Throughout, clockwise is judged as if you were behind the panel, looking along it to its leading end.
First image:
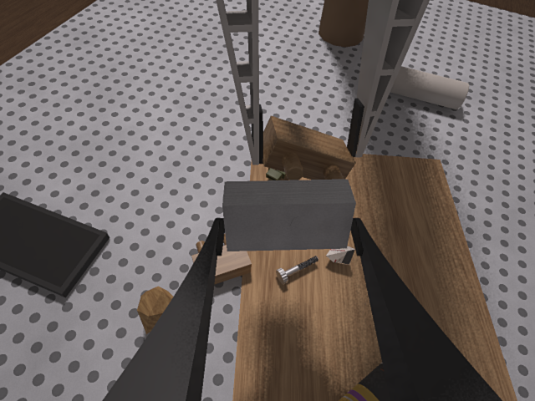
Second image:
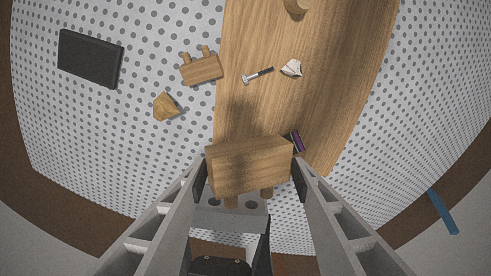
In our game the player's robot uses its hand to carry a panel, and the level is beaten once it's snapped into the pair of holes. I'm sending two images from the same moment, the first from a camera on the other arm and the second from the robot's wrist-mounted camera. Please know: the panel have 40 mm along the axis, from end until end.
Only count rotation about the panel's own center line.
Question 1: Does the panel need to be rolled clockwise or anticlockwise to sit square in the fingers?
Clockwise

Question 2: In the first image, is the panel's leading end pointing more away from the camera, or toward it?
Toward

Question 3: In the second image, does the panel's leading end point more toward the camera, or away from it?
Away

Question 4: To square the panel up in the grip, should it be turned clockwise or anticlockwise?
Clockwise
